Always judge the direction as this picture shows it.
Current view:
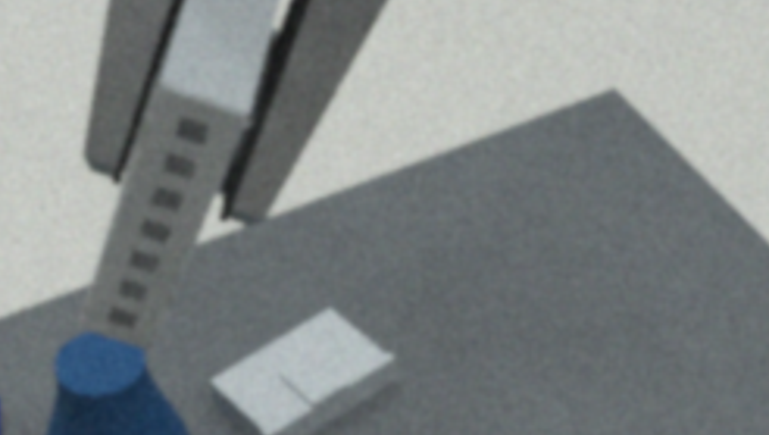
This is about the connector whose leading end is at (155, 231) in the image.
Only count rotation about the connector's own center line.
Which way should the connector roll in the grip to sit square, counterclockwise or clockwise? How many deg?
0°
